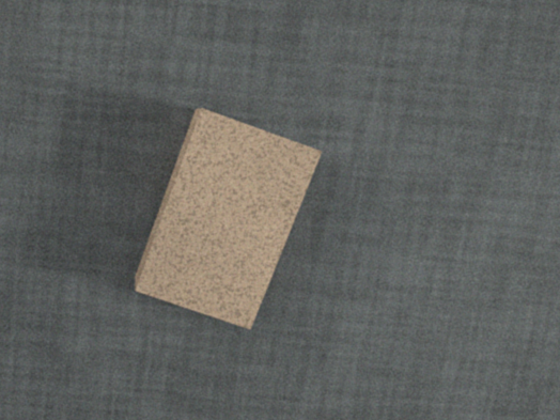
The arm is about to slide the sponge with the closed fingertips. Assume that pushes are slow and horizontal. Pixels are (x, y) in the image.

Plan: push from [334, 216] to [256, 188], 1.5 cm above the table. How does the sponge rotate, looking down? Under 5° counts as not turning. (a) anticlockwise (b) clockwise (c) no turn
a
